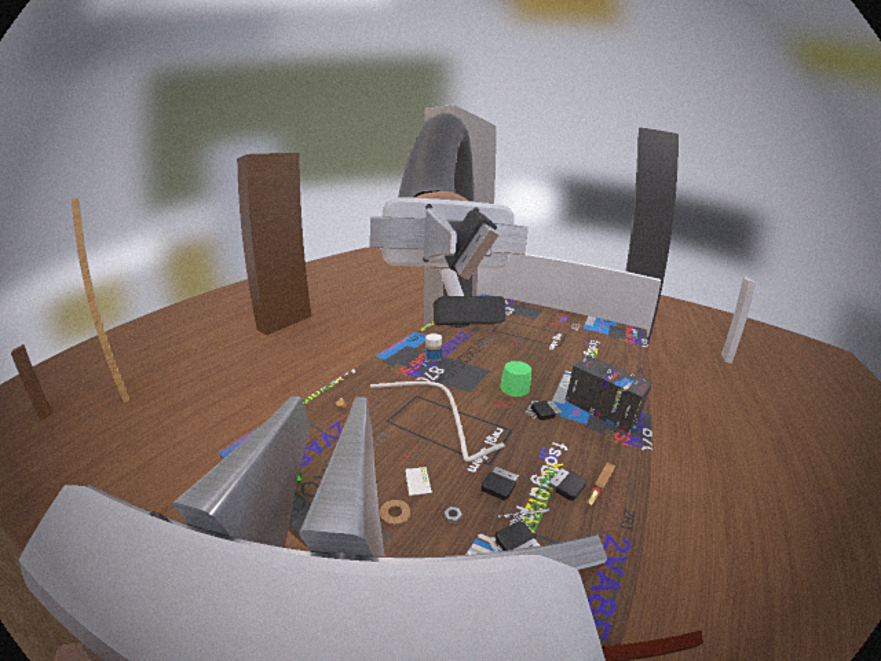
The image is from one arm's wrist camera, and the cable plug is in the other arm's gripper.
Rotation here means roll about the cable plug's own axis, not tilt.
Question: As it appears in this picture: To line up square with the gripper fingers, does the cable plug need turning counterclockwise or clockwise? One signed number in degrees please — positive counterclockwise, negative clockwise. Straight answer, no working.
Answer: 26
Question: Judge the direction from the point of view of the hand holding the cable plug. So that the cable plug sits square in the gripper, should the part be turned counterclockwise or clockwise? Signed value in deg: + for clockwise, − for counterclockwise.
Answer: 26
